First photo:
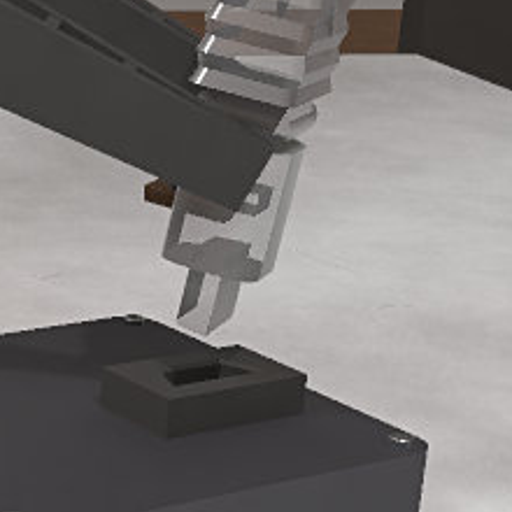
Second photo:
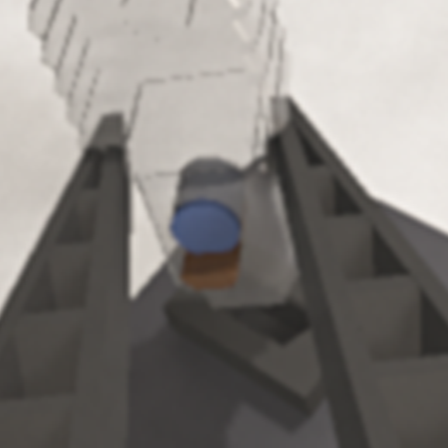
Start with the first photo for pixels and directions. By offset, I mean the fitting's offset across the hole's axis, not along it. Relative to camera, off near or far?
Far
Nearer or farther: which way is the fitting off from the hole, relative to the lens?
Farther
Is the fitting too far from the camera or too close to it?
Too far from the camera, by 1.7 mm.
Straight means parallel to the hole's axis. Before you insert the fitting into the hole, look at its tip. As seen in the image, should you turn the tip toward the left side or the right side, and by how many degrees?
The right side, 8.6 degrees
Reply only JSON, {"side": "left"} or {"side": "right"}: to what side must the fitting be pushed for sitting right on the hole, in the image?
{"side": "right"}
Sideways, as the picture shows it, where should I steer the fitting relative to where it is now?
Further right
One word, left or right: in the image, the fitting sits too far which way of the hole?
left
